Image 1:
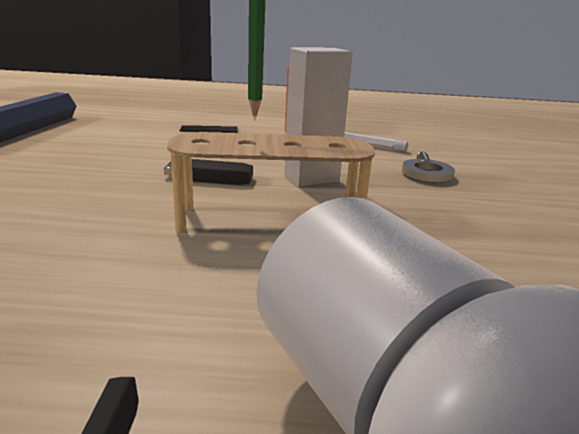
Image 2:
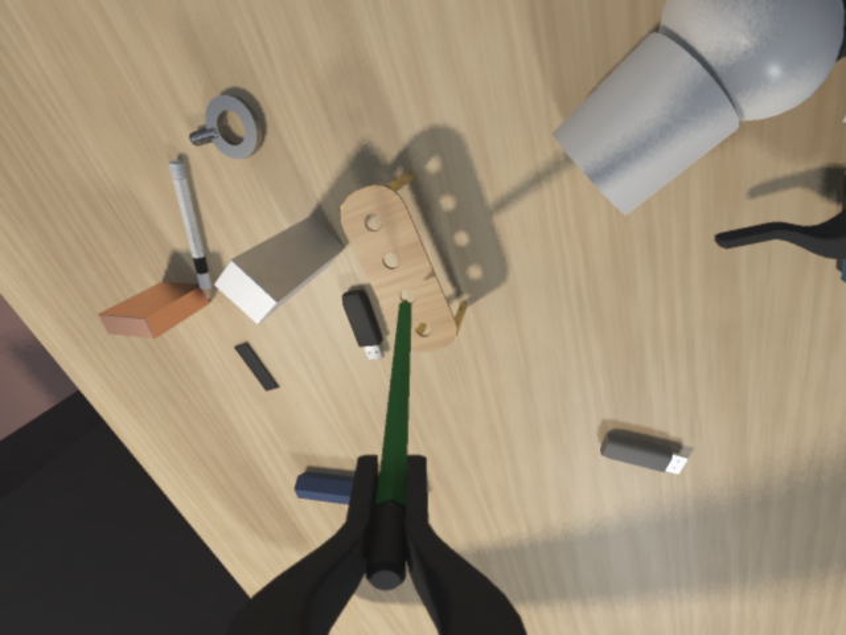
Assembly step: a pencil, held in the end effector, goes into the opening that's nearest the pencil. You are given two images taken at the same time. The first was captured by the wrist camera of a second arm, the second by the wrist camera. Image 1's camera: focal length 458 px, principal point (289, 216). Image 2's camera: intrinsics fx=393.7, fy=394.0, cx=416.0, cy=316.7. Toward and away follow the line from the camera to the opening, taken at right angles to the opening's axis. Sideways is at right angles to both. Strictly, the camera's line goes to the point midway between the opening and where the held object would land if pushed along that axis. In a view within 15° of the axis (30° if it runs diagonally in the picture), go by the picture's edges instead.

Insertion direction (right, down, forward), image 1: [-0.05, 0.91, 0.42]
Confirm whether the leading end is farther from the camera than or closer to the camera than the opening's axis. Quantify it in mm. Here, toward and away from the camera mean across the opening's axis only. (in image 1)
Closer, 4.2 mm
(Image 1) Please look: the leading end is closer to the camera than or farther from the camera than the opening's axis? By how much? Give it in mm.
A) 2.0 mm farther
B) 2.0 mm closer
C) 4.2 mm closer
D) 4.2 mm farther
C
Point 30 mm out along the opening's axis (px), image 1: (248, 74)
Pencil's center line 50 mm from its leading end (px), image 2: (402, 345)
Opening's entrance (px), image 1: (247, 142)
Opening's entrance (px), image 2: (407, 296)
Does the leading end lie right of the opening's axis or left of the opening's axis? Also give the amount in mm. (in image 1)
Right, 3.0 mm
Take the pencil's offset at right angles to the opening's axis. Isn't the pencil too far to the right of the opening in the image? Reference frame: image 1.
Yes
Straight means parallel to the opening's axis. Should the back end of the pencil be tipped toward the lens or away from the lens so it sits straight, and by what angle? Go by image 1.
Away from the lens, 17°
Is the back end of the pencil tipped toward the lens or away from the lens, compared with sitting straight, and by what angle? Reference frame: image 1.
Toward the lens, 17°
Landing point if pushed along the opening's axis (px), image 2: (412, 289)
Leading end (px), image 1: (254, 120)
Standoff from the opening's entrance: 11.2 mm
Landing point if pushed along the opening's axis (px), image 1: (254, 145)
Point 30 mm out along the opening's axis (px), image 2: (388, 325)
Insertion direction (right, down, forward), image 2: [0.27, -0.48, 0.83]
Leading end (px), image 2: (405, 299)
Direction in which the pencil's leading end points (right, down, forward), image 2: [0.00, -0.39, 0.92]
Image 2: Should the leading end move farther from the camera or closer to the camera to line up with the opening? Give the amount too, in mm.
Farther, 5.2 mm
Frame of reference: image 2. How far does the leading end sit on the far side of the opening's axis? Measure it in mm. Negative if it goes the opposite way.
-5.2
